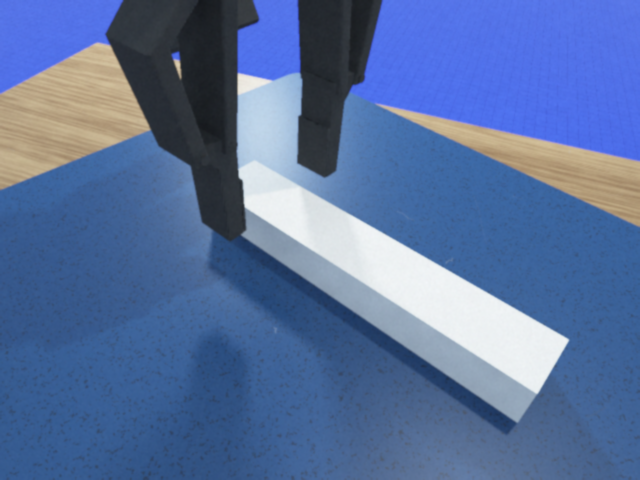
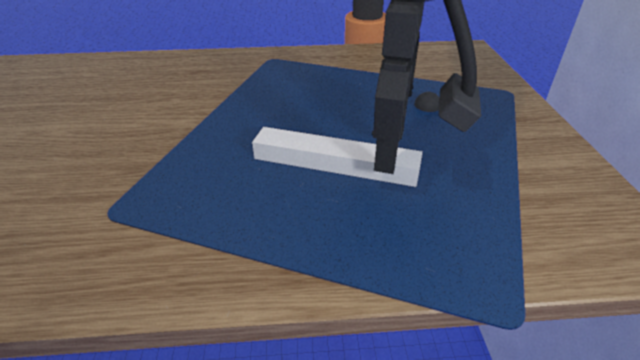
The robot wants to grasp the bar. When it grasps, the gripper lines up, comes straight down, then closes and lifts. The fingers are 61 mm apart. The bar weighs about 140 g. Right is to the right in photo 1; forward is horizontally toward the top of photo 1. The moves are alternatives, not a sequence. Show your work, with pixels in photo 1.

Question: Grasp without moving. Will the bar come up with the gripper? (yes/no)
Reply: Open fingertips: (232, 221) and (310, 171)
Their height above the table: 28 mm
Way in: clear.
Between the pads: nothing. They close 4 mm short of it.
Answer: no

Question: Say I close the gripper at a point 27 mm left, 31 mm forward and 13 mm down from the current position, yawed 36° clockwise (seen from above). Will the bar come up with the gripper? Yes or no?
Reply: Open fingertips: (180, 182) and (282, 173)
Their height above the table: 16 mm
Way in: clear.
The fingers overlap it by 8 mm from their tips.
They meet a corner or a slope.
That's too steep for friction to hold.
Answer: No

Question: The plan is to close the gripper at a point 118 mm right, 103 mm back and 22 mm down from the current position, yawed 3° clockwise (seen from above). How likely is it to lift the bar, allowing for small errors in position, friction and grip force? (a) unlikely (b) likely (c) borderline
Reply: Open fingertips: (499, 442) and (562, 350)
Their height above the table: 6 mm
Way in: clear.
The fingers overlap it by 18 mm from their tips.
Width at the pads: 33 mm
Once gripped, the pads press on it head-on.
Weight: about 140 g
Center of mass: (362, 268), 93 mm horizontally from the middle of where it's gripped
The pads can hold that.
Answer: b
